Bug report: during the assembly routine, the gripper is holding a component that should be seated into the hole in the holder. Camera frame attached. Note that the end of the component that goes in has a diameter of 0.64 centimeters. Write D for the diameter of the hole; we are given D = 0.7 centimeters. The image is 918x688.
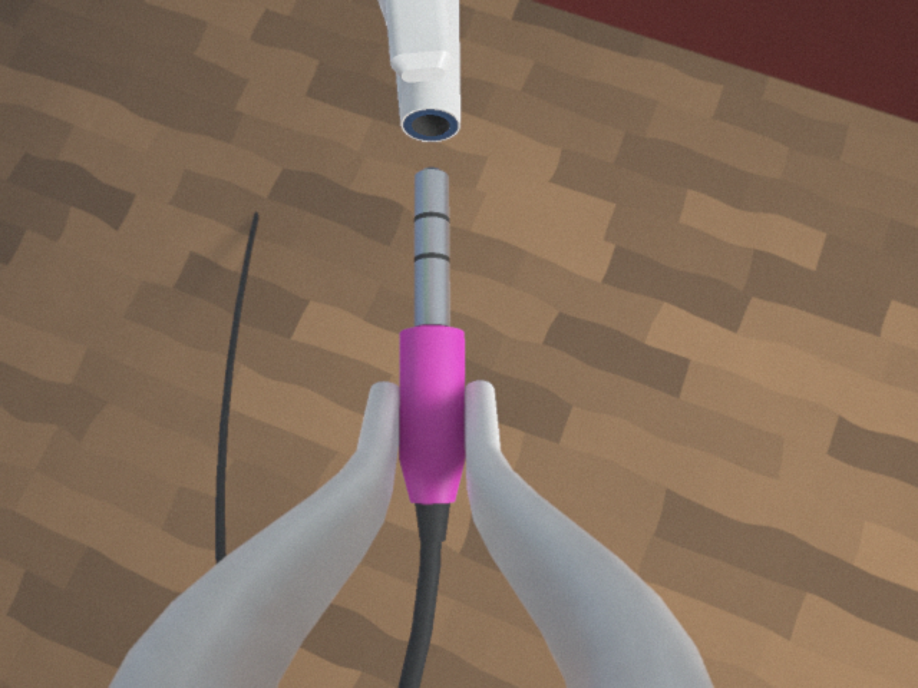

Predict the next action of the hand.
It's lined up and straight, so push it straight in.
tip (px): [431, 173]
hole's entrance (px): [430, 125]
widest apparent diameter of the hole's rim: 38 px
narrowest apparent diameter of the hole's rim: 22 px
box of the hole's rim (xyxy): [411, 114, 449, 136]
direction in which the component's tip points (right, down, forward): [-0.01, -0.98, 0.20]
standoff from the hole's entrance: 9.4 mm
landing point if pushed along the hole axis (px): [431, 126]
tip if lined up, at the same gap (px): [430, 172]
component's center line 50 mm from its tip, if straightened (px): [432, 451]
